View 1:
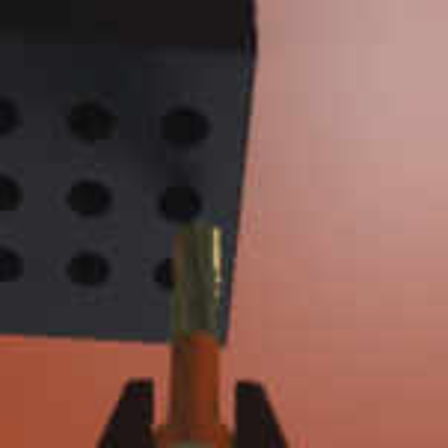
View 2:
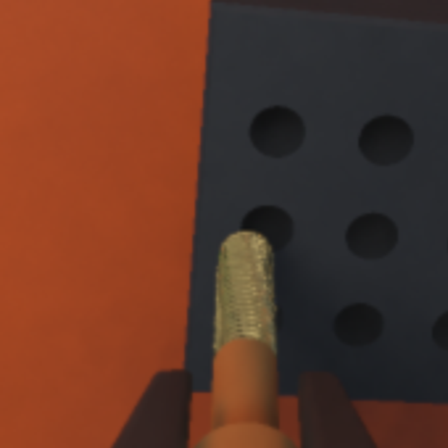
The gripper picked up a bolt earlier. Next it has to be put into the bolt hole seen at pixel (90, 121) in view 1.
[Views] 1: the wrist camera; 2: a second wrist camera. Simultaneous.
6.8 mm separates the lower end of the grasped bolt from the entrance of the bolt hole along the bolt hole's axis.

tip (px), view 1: (197, 237)
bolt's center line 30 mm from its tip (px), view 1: (194, 401)
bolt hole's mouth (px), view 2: (358, 325)
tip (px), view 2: (245, 254)
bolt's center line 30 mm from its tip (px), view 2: (245, 421)
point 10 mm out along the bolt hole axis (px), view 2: (367, 373)
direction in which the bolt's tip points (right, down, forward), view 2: [-0.08, -0.39, 0.92]
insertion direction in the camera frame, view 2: [-0.08, -0.41, 0.91]
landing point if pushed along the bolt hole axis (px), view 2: (245, 225)
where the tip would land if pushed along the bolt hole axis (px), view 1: (198, 207)

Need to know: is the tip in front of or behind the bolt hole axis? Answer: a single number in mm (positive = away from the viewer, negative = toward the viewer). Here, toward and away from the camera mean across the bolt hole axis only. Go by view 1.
+12

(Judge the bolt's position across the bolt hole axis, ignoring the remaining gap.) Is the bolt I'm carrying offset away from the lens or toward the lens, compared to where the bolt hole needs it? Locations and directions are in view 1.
It's offset away from the lens.

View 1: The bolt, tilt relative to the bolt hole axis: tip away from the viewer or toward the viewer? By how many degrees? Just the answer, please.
toward, 1 deg

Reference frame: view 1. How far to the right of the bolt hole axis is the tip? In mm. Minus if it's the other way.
+15

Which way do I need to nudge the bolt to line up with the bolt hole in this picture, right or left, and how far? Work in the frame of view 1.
Left, 15 mm
